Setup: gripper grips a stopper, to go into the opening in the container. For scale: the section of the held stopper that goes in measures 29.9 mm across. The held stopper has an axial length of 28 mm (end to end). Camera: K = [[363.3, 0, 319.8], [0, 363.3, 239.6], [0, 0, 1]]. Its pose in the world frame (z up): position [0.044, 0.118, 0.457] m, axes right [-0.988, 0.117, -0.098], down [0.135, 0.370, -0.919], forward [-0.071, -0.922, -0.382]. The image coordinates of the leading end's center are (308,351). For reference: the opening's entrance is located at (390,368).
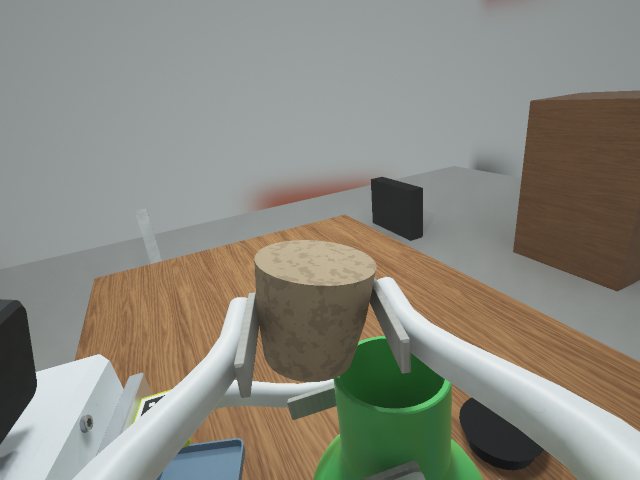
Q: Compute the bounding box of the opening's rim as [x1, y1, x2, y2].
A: [339, 338, 444, 408]
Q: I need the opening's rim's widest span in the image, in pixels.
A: 106 px
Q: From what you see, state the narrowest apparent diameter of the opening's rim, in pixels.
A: 70 px
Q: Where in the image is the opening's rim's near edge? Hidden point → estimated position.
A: (400,408)
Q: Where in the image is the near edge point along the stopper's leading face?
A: (306,382)
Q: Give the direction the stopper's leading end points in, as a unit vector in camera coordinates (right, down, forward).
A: [-0.08, 0.95, 0.31]
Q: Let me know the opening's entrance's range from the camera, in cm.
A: 11.7 cm
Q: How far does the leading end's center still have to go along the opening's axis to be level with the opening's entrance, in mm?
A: 10 mm
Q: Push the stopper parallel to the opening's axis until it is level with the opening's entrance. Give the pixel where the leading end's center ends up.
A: (312,380)
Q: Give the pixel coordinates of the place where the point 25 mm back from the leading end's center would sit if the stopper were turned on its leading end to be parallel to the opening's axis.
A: (297,272)
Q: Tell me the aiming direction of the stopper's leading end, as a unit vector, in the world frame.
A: [0.18, 0.06, -0.98]
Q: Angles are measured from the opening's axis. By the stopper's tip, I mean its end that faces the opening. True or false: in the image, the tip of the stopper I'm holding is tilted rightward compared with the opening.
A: False
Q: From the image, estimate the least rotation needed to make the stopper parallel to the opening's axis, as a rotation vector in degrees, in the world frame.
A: [0, 11, 1]
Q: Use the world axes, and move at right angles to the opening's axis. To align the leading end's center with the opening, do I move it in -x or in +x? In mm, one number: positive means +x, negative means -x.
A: -23
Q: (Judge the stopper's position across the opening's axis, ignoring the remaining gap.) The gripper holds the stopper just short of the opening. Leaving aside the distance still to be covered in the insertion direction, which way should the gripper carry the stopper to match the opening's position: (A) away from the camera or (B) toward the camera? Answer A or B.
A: A
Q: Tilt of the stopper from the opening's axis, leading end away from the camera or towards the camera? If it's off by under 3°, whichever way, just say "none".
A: none
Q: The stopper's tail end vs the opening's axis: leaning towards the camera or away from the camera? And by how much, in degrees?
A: away, 1°
